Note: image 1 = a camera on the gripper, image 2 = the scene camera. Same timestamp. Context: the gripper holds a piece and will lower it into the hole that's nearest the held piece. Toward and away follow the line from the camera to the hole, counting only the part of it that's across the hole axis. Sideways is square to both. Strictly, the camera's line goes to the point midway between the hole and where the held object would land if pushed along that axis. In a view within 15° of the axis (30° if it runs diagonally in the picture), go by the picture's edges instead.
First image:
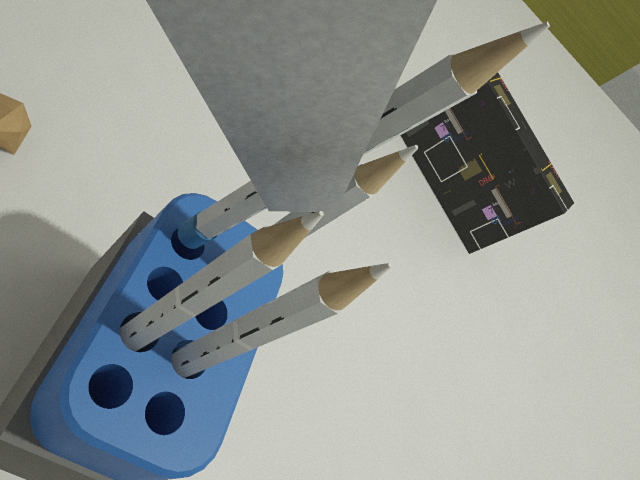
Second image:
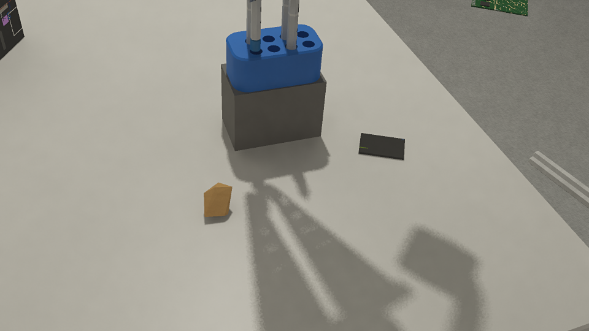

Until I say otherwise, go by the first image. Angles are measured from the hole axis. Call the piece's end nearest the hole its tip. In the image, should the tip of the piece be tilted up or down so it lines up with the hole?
down

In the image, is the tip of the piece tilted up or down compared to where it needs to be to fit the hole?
up

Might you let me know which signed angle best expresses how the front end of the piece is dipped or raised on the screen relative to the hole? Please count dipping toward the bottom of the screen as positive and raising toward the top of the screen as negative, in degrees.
-6°

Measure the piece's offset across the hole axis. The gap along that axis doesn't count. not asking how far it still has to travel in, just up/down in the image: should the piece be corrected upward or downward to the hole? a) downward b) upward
a

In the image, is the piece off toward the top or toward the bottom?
Top

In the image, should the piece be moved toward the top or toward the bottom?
Bottom
